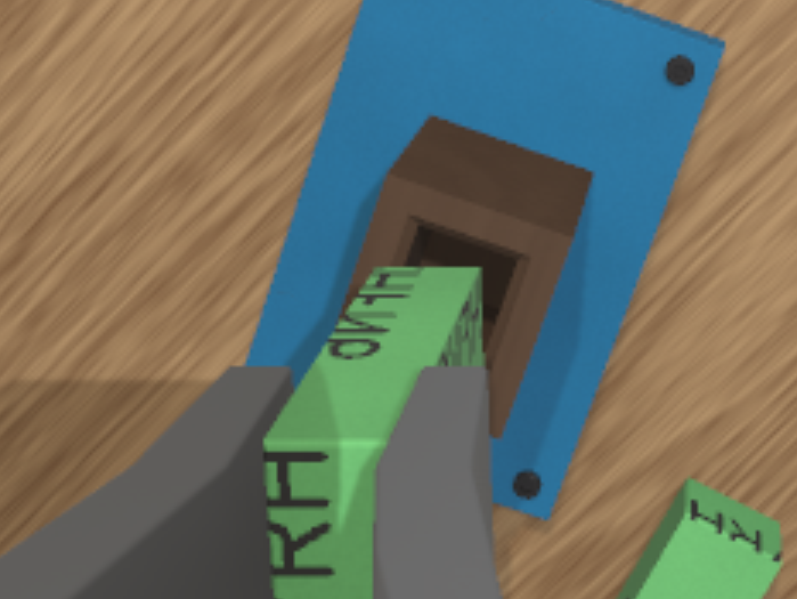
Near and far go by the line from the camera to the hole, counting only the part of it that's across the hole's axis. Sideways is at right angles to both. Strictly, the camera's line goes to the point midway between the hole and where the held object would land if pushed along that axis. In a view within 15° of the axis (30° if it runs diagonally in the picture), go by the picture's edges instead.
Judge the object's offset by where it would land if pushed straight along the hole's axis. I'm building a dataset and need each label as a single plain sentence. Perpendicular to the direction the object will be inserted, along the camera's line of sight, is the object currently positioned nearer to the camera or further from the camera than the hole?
It is positioned nearer to the camera.

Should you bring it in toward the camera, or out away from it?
Out away from it

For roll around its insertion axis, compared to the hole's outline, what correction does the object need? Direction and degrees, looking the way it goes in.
Clockwise 20°
